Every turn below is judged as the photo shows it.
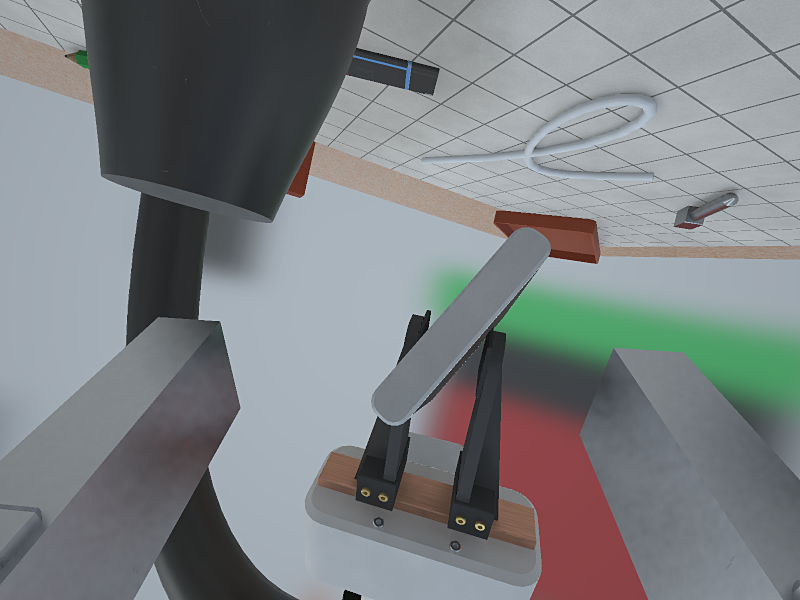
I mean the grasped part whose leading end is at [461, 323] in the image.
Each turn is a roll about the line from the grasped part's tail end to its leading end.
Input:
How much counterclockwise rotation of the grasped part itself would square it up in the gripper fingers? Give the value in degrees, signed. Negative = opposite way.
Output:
28.9
